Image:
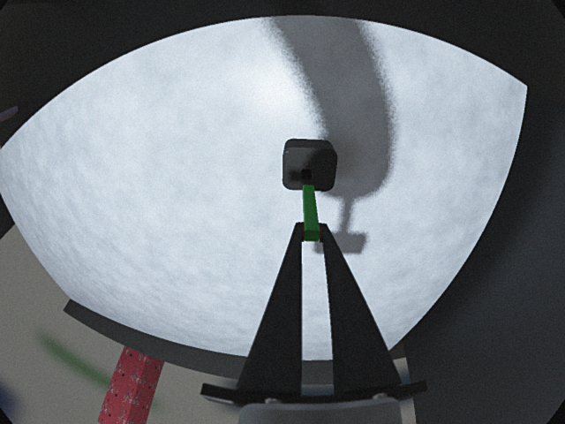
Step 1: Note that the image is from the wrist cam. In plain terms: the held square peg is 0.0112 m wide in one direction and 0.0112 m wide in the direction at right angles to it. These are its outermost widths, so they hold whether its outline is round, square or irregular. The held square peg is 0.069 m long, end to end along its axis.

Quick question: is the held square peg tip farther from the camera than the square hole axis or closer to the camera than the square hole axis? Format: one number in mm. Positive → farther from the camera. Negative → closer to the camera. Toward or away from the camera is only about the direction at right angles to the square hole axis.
0.0
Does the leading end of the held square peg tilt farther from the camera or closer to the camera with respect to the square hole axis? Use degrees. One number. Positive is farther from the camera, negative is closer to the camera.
0
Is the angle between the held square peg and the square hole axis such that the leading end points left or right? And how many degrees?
0 deg
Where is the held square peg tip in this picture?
(308,189)
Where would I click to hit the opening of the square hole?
(306,174)
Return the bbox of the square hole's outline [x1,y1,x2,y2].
[301, 169, 312, 179]
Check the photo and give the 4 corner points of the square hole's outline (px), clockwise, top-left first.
(301,169), (312,169), (312,179), (301,179)
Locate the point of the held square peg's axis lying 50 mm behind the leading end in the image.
(310,220)
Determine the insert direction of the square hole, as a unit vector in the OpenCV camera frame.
[0.07, -0.56, 0.82]
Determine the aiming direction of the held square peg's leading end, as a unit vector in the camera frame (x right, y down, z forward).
[0.07, -0.56, 0.83]
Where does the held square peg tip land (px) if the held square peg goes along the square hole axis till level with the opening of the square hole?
(306,174)
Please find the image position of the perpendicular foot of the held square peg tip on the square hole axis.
(308,189)
